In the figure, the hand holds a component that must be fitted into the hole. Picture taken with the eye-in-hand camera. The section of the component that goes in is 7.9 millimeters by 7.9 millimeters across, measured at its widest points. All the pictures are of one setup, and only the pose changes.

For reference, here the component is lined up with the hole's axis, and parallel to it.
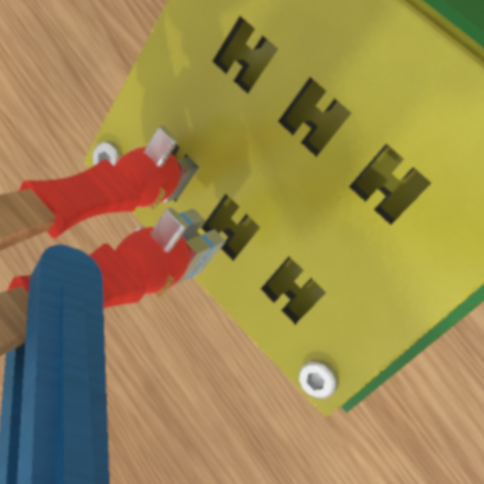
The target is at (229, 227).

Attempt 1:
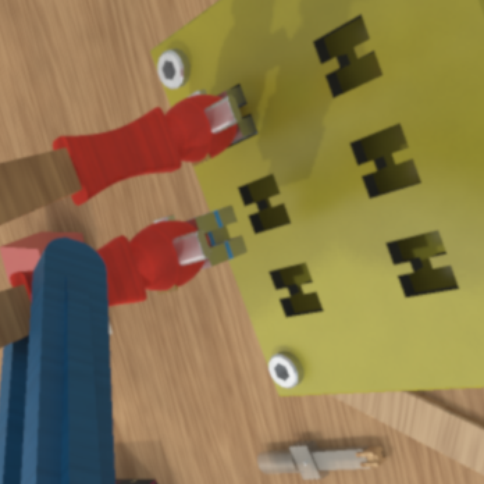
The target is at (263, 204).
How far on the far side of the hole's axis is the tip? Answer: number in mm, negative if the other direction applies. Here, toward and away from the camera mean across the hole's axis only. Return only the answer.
0.0
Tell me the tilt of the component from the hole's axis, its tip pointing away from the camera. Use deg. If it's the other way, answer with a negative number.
3
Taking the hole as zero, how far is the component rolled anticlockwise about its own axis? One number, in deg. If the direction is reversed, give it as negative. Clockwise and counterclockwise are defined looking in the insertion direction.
-1
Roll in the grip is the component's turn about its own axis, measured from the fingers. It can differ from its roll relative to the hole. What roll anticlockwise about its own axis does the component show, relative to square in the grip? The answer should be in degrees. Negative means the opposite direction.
-30
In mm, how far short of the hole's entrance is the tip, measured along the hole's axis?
10.4 mm

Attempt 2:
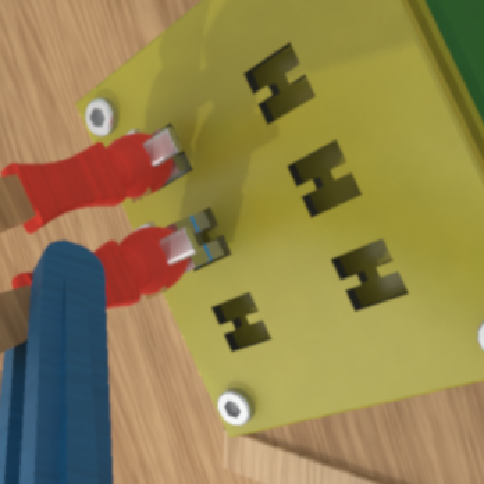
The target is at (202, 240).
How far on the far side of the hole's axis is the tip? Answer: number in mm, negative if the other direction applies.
-0.4
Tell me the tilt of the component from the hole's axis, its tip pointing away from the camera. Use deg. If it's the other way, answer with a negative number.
0
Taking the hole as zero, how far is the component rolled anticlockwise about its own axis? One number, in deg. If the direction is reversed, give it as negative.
0
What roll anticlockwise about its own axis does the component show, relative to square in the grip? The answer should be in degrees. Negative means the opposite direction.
-23
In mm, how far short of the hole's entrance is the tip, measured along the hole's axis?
1.7 mm

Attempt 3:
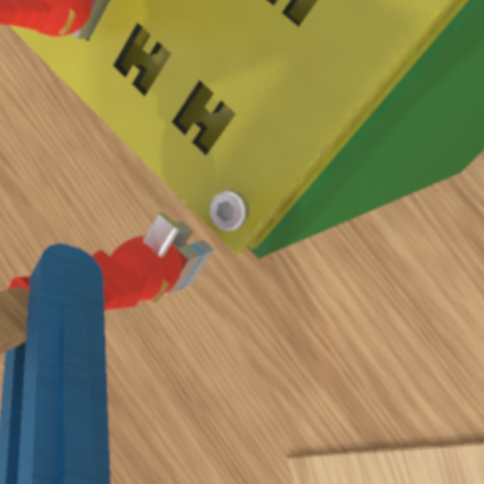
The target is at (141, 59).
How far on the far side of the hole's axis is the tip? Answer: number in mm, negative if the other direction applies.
-4.7
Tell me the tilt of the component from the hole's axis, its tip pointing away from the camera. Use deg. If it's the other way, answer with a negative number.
0
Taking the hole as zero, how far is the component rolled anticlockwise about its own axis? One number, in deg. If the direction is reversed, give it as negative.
5
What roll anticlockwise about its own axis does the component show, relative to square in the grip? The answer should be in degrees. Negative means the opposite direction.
5
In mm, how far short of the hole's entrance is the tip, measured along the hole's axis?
2.7 mm
